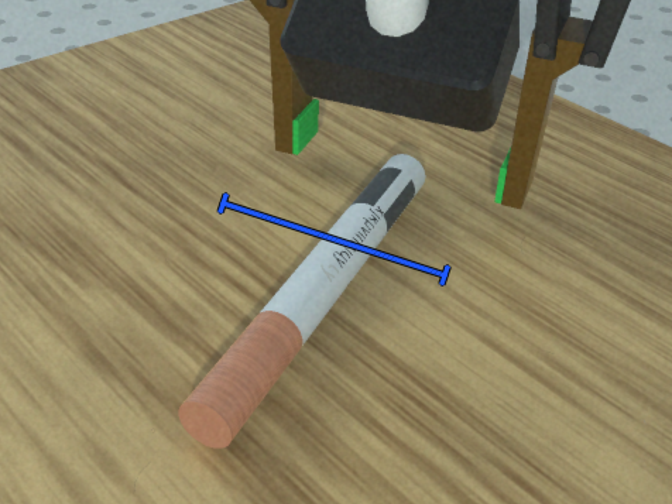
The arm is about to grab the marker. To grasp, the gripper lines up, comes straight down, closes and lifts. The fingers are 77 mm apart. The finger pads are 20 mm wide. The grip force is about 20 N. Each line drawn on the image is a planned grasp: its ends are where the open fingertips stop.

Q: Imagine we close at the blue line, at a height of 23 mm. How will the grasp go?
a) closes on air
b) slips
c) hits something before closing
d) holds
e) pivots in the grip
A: a
